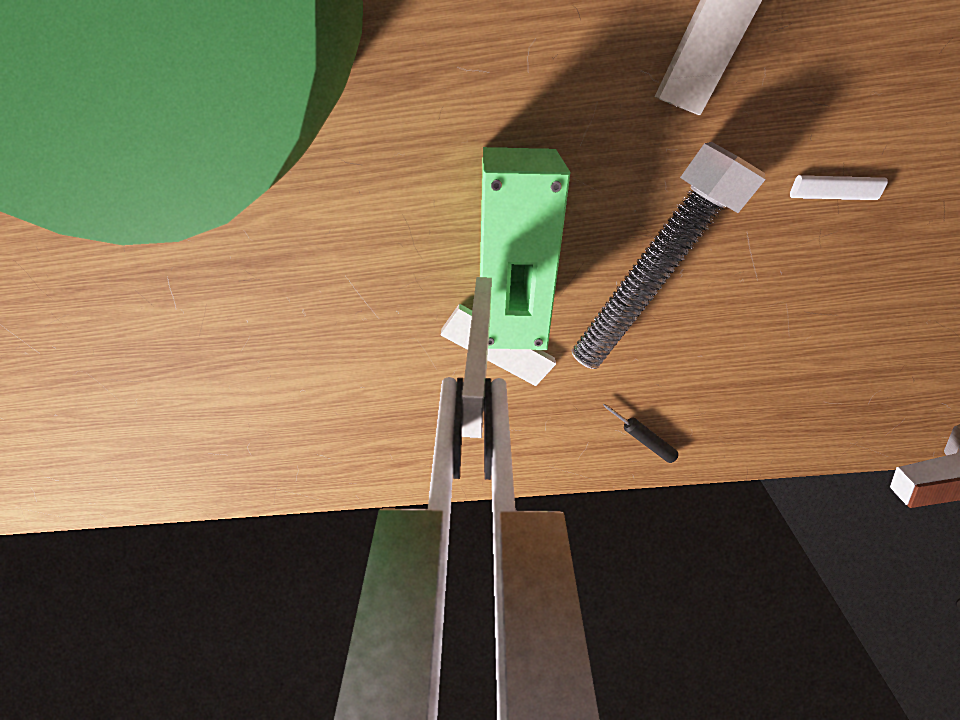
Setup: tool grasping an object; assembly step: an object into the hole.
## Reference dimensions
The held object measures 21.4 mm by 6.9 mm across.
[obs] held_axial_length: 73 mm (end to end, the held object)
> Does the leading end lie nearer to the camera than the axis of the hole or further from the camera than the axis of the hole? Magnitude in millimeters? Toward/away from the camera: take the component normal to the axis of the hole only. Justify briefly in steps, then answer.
Leading end at [483, 296], hole at [520, 290]
Gap along the axis ≈ 8.6 mm
Pushed straight in, it lands at [483, 288]
Its miss has a component of 5.1 px nearer to the camera
Scale that way ≈ 1.91 px/mm
Offset = 5.1 / 1.91 = 2.7 mm
=> nearer, 2.7 mm

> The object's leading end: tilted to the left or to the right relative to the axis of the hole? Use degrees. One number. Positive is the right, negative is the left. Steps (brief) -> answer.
Leading end at [483, 296]
50 mm back along its center line: [476, 372]
If it were straight, that would be at [484, 360]
The difference has a component of 9.2 px to the left
At about 2.67 px/mm, that's 9.2 / 2.67 = 3.4 mm
Its rear end leans asin(3.4 / 50) = 4° that way, so its leading end points to the right
=> 4

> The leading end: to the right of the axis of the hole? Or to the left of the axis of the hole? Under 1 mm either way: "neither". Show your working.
Leading end at [483, 296], hole at [520, 290]
Gap along the axis ≈ 8.6 mm
Pushed straight in, it lands at [483, 288]
Its miss has a component of 36.7 px to the left
Scale that way ≈ 2.12 px/mm
Offset = 36.7 / 2.12 = 17.3 mm
=> left

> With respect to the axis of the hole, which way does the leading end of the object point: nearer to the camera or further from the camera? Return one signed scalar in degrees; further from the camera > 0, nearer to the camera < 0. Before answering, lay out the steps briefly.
If it were straight, the object would be seen about 28° from end-on
It's seen about 35° from end-on
Its rear end leans 35 - 28 = 7° further from the camera, so its leading end points nearer to the camera
=> -7

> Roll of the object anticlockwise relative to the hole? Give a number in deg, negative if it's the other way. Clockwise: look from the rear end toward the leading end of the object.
0

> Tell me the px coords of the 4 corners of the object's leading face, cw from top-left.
[476, 276], [492, 277], [490, 316], [475, 315]

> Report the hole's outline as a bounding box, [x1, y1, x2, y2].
[508, 265, 533, 312]

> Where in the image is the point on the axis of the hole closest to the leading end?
[521, 298]
